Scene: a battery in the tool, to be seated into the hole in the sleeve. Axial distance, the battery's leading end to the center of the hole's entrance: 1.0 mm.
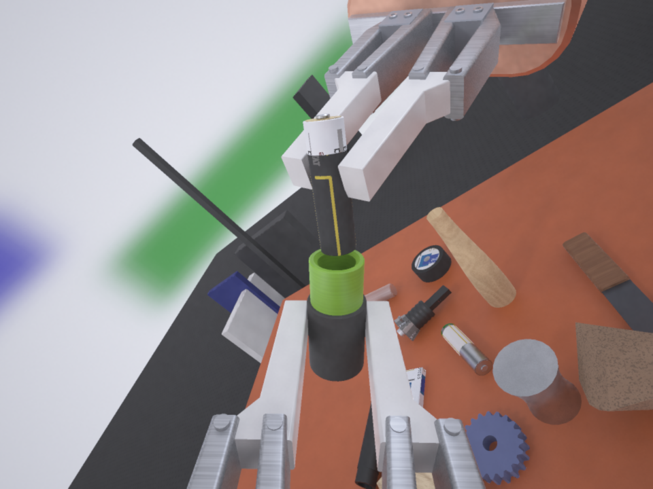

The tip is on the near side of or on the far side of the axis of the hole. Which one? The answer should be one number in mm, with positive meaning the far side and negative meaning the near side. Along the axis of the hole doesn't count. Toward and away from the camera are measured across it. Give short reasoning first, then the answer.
Tip at x=338, y=249, hole at x=336, y=258
Gap along the axis ≈ 1.0 mm
Pushed straight in, it lands at x=338, y=251
Its miss has a component of 7.3 px to the far side
Scale that way ≈ 1.21 px/mm
Offset = 7.3 / 1.21 = 6.0 mm
=> 6.0

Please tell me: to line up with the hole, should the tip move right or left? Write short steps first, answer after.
Tip at x=338, y=249, hole at x=336, y=258
Gap along the axis ≈ 1.0 mm
Pushed straight in, it lands at x=338, y=251
Its miss has a component of 2.1 px right
Scale that way ≈ 2.54 px/mm
Offset = 2.1 / 2.54 = 0.8 mm
=> left

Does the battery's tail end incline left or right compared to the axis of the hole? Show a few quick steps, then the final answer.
Tip at x=338, y=249
50 mm back along its center line: x=323, y=118
If it were straight, that would be at x=339, y=118
The difference has a component of 16.3 px left
At about 2.91 px/mm, that's 16.3 / 2.91 = 5.6 mm
Its tail end leans asin(5.6 / 50) = 6° that way, so its tip points right
=> left

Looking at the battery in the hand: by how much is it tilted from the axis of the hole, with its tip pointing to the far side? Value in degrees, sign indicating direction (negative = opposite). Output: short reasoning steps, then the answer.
If it were straight, the battery would be seen about 62° from end-on
It's seen about 67° from end-on
Its tail end leans 67 - 62 = 5° to the far side, so its tip points to the near side
=> -5

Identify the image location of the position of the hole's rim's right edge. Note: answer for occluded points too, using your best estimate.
x=356, y=258

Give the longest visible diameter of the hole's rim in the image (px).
39 px

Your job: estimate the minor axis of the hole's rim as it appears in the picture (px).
19 px

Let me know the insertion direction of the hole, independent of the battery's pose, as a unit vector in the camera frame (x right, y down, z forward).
[0.01, 0.89, 0.45]

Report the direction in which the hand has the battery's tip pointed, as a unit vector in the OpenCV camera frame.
[0.12, 0.92, 0.38]

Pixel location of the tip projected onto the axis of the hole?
x=336, y=256
